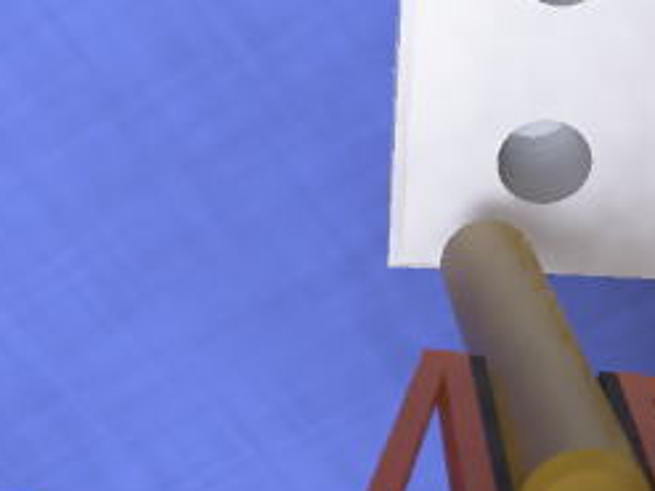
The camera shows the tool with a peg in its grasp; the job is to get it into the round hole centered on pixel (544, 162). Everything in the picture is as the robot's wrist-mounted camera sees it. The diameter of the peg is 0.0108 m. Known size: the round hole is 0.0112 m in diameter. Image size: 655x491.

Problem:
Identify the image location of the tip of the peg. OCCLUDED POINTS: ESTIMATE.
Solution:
(485, 259)

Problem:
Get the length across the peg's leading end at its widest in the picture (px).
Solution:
71 px

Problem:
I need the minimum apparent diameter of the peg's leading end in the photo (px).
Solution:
65 px

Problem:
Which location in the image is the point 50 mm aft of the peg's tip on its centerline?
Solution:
(559, 446)

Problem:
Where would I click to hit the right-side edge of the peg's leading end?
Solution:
(520, 254)

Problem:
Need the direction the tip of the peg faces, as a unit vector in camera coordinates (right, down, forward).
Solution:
[0.04, -0.30, 0.95]

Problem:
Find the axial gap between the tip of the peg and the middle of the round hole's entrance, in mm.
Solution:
10.4 mm

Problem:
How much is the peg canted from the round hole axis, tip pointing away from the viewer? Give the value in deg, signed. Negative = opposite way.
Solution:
+10

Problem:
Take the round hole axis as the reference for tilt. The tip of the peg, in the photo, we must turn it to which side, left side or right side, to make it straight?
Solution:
right

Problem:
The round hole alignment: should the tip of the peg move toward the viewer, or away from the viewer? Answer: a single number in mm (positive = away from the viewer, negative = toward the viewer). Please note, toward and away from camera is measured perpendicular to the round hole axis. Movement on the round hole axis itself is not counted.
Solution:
-6.4

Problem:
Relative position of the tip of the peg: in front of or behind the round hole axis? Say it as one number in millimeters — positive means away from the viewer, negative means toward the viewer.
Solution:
+6.4
